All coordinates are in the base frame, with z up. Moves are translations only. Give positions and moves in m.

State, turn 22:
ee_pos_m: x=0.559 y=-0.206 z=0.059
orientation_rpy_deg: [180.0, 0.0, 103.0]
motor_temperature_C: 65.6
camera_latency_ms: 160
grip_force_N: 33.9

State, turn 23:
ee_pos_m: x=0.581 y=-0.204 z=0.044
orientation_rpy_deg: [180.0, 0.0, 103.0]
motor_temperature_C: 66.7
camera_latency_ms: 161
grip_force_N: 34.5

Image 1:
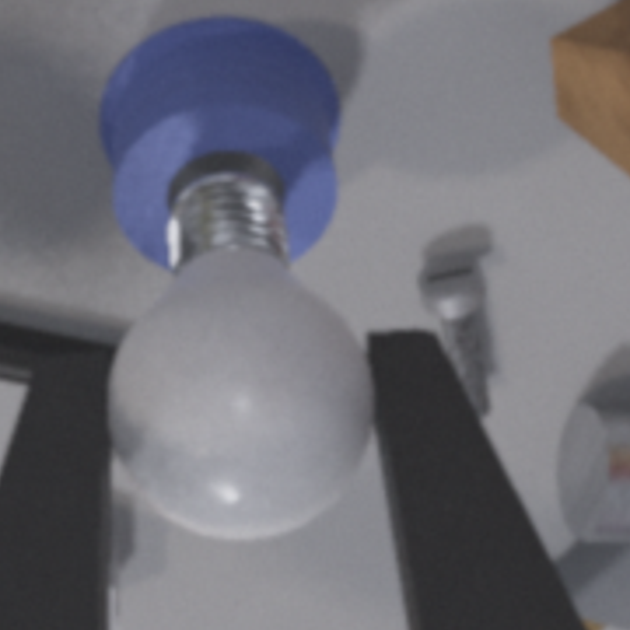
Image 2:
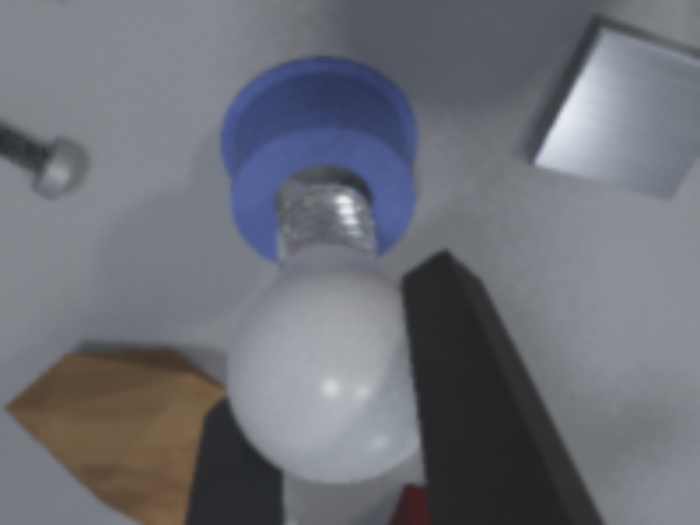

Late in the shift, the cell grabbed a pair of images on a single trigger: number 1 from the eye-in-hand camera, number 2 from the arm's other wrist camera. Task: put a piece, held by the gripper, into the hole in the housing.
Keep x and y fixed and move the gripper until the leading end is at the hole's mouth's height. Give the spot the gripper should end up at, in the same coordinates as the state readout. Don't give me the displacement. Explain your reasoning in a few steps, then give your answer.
Now at x=0.581 y=-0.204 z=0.044
Move by x=0.000 y=0.000 z=-0.003
x: 0.581 + 0.000 = 0.581
y: -0.204 + 0.000 = -0.204
z: 0.044 - 0.003 = 0.041
Final answer: x=0.581 y=-0.204 z=0.041
